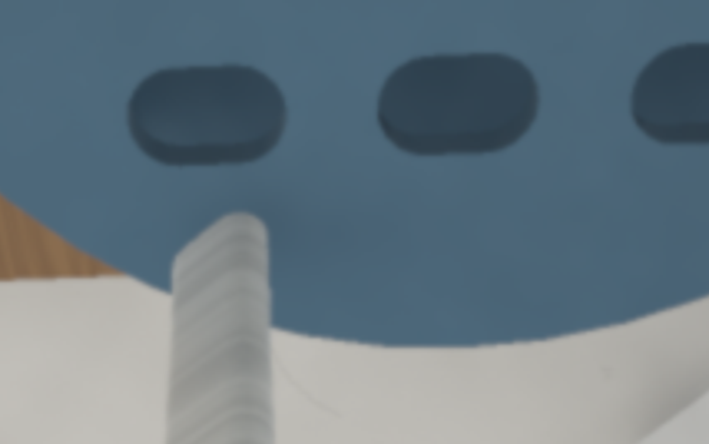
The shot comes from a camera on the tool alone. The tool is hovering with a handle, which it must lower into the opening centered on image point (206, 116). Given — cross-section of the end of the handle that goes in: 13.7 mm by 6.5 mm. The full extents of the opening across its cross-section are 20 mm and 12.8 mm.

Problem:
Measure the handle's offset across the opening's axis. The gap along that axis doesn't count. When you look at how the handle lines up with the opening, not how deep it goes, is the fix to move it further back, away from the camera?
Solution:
No
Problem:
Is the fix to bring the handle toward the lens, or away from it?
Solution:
Toward the lens, 15.2 mm.
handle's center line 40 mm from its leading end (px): (218, 418)
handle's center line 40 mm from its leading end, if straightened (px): (210, 399)
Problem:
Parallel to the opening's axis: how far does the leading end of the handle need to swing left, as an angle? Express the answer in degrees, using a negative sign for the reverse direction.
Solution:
-1
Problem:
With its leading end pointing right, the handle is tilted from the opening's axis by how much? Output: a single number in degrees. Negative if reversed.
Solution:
-1
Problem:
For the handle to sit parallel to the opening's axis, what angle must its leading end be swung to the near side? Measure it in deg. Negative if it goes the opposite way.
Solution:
-3
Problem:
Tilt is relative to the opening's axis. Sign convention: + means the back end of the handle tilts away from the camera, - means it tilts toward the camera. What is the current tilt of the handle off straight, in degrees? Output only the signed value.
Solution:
+3
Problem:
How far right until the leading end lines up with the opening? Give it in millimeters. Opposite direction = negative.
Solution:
-2.7
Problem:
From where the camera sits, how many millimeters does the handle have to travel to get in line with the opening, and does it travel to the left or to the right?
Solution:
2.7 mm, to the left
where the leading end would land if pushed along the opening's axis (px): (220, 229)
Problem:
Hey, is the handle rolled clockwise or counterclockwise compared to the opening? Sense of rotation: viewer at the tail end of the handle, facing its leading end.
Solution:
counterclockwise
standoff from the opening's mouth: 2.3 mm
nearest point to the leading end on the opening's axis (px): (206, 123)
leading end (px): (219, 237)
